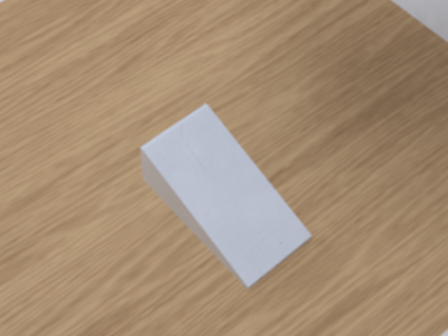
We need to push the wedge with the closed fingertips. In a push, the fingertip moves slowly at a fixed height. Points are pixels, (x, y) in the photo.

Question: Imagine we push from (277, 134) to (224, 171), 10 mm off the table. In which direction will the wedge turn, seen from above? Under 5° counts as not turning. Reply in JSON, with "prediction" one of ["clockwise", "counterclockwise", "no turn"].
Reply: {"prediction": "no turn"}
